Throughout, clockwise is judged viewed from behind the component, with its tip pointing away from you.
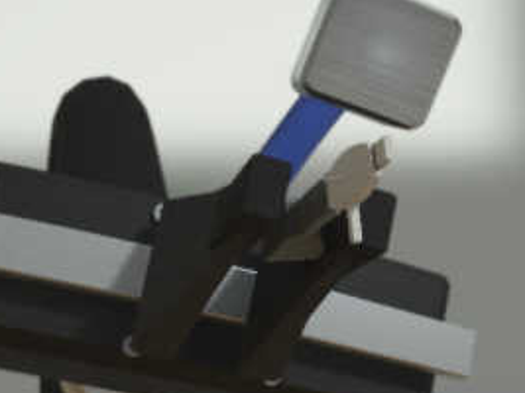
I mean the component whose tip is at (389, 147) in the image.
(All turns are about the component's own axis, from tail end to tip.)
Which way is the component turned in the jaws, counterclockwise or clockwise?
Clockwise
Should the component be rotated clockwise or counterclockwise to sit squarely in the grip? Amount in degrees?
Counterclockwise, 17°
